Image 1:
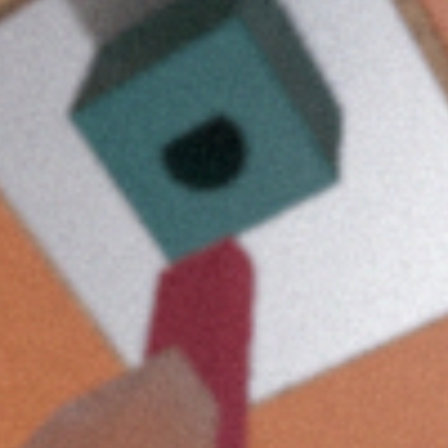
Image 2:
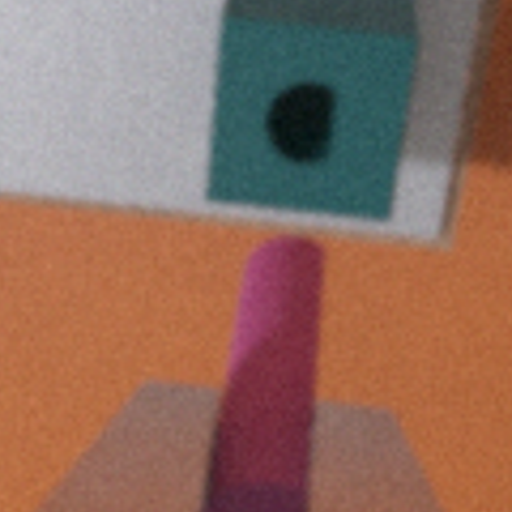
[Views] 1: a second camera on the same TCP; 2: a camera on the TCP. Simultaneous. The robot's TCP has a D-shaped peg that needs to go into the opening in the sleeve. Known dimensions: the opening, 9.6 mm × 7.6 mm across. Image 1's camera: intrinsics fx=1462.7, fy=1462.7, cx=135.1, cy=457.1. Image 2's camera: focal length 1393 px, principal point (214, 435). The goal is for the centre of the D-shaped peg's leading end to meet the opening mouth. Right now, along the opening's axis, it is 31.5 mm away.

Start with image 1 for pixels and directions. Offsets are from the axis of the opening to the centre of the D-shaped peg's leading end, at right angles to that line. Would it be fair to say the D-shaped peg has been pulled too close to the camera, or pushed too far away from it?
pulled
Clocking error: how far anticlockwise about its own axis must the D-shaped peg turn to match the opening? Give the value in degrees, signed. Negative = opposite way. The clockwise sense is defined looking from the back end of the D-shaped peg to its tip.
4
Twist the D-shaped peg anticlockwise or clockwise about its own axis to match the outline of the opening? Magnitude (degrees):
Anticlockwise, 4°
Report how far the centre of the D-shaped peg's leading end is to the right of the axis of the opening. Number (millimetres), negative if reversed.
2.9
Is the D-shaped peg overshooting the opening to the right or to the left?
right
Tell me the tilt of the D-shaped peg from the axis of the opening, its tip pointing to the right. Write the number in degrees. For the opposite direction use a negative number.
-2
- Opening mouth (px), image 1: (203, 151)
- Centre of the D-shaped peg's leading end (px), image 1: (207, 276)
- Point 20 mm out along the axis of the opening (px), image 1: (184, 235)
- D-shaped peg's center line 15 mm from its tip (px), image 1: (196, 362)
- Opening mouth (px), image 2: (308, 124)
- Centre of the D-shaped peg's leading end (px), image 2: (291, 278)
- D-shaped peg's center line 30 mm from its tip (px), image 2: (271, 464)
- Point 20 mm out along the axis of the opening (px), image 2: (302, 193)
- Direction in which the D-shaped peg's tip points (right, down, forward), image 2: [0.10, -0.56, 0.82]
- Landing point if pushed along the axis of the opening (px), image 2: (302, 155)
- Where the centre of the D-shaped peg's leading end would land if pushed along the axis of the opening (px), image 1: (234, 136)
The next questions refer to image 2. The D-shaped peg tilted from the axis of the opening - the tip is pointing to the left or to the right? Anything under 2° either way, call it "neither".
neither
